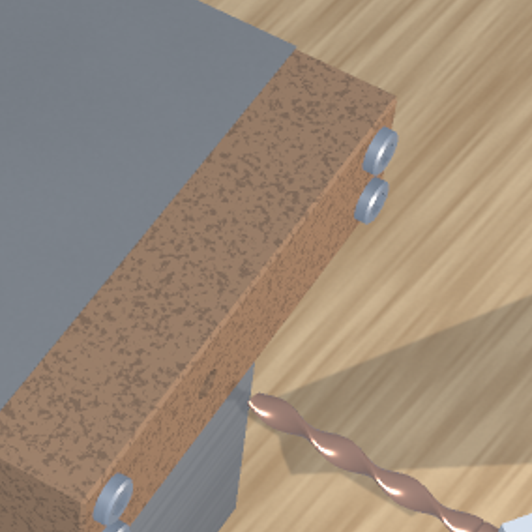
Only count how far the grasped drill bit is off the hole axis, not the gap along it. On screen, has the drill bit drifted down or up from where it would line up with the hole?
Up
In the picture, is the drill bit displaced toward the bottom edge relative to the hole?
No
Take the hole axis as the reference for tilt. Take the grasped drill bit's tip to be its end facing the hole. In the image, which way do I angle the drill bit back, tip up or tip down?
Tip down
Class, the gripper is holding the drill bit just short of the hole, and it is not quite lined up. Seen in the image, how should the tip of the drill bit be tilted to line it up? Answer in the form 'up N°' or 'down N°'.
down 3°
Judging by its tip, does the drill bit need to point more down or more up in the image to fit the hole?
down
